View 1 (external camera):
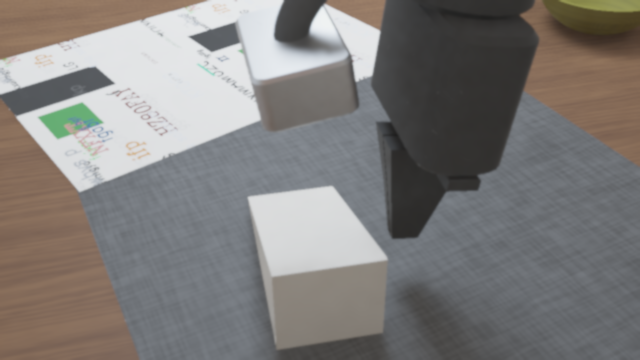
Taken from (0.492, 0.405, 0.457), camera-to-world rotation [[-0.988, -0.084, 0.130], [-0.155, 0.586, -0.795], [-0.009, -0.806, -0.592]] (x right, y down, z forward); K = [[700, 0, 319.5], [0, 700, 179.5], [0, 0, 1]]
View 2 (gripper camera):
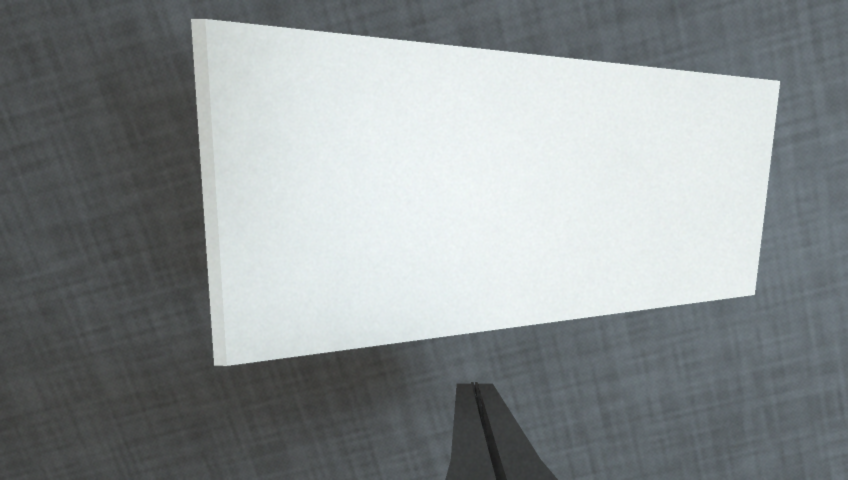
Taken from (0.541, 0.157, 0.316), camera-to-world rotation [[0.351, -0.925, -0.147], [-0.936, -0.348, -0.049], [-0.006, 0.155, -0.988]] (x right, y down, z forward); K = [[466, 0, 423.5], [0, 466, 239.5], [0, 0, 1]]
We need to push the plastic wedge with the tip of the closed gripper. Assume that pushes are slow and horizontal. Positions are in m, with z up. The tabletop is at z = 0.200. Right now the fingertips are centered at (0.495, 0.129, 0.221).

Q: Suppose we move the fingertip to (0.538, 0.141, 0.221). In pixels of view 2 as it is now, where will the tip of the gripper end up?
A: (497, 208)

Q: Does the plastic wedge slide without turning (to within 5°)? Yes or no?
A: No

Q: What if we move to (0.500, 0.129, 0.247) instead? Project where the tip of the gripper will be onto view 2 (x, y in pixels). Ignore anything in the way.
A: (504, 466)

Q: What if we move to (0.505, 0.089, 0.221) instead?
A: (658, 428)
